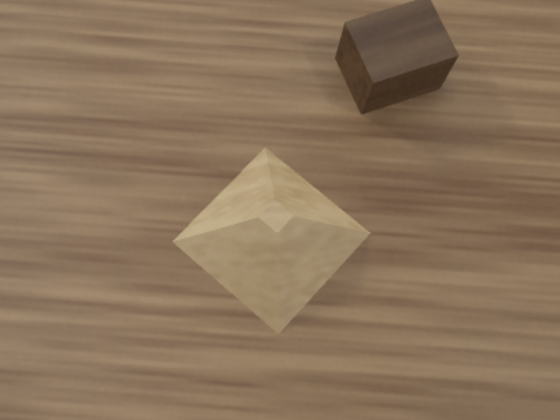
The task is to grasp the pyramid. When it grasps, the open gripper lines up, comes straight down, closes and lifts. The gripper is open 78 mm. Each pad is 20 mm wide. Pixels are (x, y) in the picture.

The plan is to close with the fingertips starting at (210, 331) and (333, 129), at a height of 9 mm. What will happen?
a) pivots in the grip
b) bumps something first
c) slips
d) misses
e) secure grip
c
